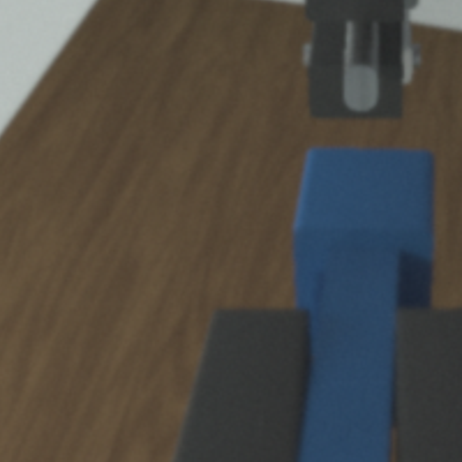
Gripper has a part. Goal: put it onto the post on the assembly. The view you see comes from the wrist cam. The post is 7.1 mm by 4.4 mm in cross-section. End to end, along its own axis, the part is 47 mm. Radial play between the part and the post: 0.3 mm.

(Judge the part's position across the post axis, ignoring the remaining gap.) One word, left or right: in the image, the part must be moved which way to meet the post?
left

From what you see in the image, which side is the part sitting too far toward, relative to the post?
The right

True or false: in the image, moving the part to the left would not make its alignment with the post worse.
True

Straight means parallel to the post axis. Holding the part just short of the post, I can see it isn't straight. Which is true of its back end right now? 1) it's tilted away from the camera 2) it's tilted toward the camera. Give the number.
2

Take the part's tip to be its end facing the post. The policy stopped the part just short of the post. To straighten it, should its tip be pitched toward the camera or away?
Its tip should be pitched toward the camera.

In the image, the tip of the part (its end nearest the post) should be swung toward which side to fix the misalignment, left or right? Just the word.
left

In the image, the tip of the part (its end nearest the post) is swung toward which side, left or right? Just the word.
right
